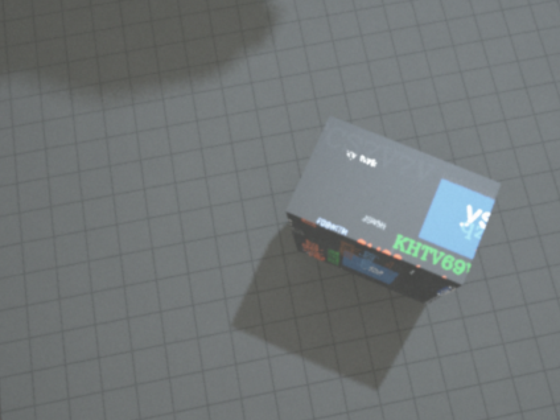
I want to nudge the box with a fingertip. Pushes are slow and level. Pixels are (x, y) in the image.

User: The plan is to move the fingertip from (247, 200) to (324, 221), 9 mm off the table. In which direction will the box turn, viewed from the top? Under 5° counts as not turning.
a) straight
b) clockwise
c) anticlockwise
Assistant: a
